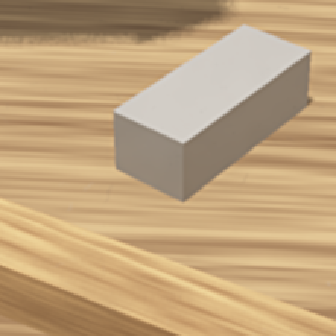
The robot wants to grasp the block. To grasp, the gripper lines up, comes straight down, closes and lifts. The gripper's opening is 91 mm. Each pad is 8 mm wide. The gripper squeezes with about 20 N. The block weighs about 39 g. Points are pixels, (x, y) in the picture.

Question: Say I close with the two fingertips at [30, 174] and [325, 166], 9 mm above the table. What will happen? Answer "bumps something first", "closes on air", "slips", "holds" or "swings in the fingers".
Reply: slips
